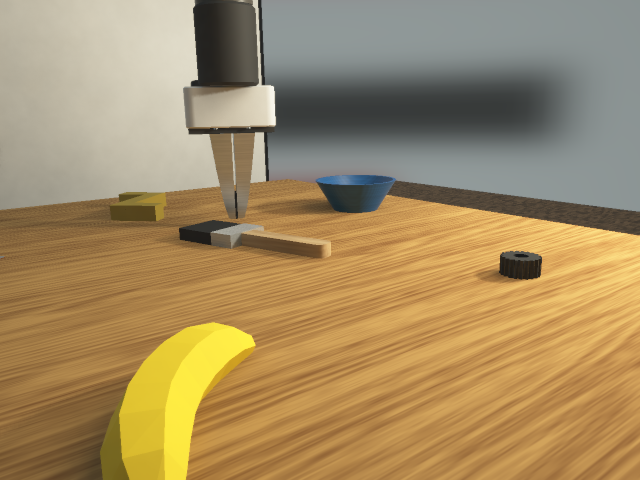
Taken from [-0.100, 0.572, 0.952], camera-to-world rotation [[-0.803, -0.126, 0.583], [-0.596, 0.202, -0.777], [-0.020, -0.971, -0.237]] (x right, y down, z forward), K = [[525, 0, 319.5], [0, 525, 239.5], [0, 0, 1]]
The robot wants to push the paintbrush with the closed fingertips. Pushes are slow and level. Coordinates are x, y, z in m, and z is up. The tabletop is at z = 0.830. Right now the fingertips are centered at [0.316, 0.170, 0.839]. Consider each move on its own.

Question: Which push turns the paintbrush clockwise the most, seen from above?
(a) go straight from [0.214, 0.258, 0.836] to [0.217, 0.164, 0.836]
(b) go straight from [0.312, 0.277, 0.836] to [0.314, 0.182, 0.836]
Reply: (b)

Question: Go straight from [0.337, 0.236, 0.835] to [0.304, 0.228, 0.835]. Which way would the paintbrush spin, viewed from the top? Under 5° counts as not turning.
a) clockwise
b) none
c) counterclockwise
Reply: b

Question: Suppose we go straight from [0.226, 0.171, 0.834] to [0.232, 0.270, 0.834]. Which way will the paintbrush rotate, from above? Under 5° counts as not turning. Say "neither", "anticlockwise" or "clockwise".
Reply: clockwise

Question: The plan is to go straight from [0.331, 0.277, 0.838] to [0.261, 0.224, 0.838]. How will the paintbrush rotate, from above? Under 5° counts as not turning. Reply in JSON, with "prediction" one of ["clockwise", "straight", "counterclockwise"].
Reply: {"prediction": "clockwise"}

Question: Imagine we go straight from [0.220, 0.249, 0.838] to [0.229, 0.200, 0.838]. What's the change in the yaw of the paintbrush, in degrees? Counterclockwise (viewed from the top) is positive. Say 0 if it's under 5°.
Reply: 25

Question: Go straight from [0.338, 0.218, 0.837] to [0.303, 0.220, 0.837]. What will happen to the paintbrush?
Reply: It slides along with almost no turn.

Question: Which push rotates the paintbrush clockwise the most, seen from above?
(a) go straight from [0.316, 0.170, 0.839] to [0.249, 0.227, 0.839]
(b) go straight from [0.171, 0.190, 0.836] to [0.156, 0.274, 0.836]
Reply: (b)

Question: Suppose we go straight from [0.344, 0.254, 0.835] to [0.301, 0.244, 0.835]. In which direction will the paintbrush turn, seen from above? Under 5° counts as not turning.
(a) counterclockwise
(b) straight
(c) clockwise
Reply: b

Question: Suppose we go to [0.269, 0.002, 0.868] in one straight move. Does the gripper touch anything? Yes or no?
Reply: Yes

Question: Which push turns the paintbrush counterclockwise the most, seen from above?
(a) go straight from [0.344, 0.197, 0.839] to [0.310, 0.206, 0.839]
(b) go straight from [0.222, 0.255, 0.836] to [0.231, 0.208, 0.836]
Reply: (b)
